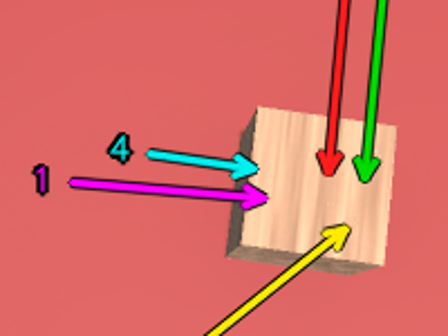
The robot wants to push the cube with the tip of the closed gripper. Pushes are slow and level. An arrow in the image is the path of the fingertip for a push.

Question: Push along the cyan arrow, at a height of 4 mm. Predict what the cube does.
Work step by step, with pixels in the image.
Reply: The push goes from (150, 153) to (253, 169).
In the image, it goes mostly right.
The center of mass is at (306, 195). Projected to the push's height, it's at (298, 202).
The push's line passes above the center of mass.
Pushing right, above the center of mass, turns it clockwise.
Answer: It slides, and turns clockwise by about 15° (seen from above).
